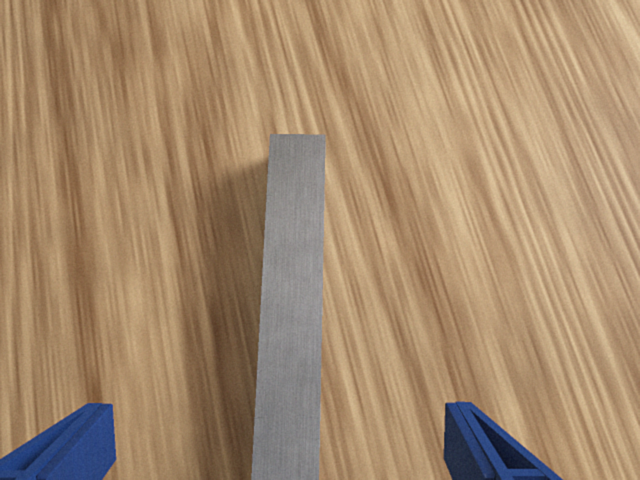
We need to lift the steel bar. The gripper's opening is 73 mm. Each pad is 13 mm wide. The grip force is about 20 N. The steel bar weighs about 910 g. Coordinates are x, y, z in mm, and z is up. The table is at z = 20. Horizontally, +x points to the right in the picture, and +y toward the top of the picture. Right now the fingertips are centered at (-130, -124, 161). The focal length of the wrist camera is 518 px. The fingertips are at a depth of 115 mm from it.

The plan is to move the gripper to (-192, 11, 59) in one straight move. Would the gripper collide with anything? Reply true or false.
false

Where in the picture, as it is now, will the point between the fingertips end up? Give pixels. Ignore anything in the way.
(175, 122)

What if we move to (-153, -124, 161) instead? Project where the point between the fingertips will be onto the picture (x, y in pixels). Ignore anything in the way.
(174, 430)

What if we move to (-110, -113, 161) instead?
(366, 380)

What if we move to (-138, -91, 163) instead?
(244, 284)

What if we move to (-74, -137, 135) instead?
(497, 478)

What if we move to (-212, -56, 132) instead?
(29, 195)

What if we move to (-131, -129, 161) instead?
(272, 455)

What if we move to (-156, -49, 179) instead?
(166, 92)
